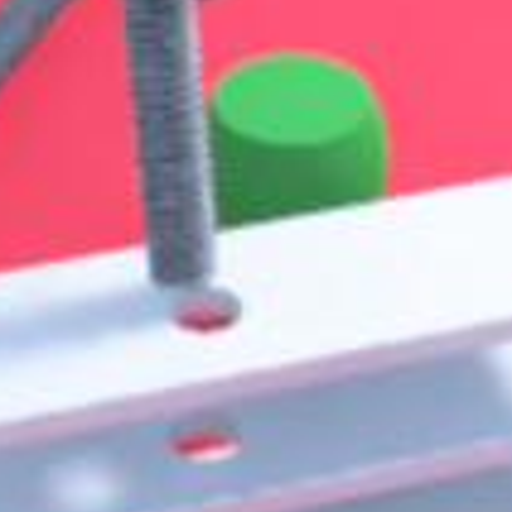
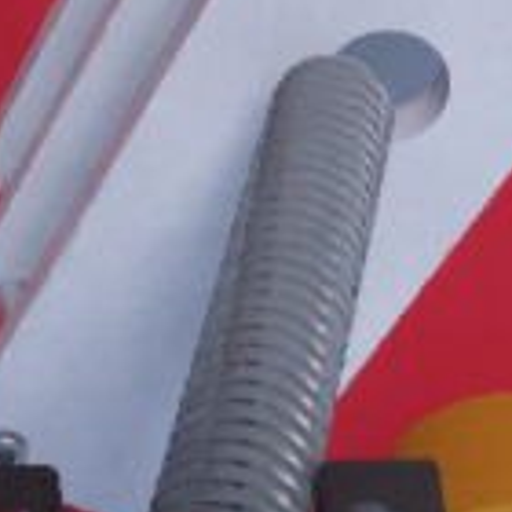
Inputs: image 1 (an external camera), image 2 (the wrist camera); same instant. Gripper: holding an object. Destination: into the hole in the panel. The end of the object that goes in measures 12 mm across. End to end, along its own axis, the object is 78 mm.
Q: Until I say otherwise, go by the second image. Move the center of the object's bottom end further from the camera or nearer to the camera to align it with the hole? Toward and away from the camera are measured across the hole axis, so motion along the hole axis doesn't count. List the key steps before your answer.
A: The second image: leading end at (333, 109), hole at (385, 88)
The first image: leading end at (183, 274), hole at (205, 309)
Let g be the gap along the axis, d the offset away from the second image's camera, and s the offset to the right in the second image
s ≈ -5.2 mm
In the second image it looks 1.1 mm out along the axis: 0.56 g + 0.83 d + 0.02 s = 1.1
In the first image it looks 5.6 mm out along the axis: 0.77 g - 0.51 d - 0.37 s = 5.6
Solving: g = 4.0 mm, d = -1.2 mm
Answer: further
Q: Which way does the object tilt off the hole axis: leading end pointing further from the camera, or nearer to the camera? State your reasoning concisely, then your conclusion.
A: Leading end at (333, 109)
50 mm back along its center line: (248, 442)
If it were straight, that would be at (376, 484)
The difference has a component of 48.7 px nearer to the camera
At about 9.38 px/mm, that's 48.7 / 9.38 = 5.2 mm
Its back end leans asin(5.2 / 50) = 6° that way, so its leading end points further from the camera
Answer: further
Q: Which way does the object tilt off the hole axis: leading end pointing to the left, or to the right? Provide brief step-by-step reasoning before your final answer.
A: Leading end at (333, 109)
50 mm back along its center line: (248, 442)
If it were straight, that would be at (376, 484)
The difference has a component of 118.8 px to the left
At about 12.96 px/mm, that's 118.8 / 12.96 = 9.2 mm
Its back end leans asin(9.2 / 50) = 11° that way, so its leading end points to the right
Answer: right
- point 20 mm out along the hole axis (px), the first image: (205, 211)
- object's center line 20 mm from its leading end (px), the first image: (172, 164)
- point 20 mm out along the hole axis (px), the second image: (404, 218)
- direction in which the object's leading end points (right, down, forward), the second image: [0.12, -0.72, 0.69]
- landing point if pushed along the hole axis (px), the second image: (330, 84)
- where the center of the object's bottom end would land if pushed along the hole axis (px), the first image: (183, 293)
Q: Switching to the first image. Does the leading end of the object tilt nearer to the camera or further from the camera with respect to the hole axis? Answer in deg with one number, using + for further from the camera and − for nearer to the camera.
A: -11
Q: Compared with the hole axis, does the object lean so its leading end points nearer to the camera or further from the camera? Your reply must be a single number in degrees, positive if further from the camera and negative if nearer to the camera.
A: -11
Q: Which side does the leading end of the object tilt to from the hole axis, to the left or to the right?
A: right
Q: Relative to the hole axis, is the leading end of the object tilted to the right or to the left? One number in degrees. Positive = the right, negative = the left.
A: 5
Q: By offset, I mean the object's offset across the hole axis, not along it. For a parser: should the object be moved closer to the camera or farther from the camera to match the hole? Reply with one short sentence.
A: It should be moved closer to the camera.
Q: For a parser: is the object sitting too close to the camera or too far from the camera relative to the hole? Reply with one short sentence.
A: It is too far from the camera.
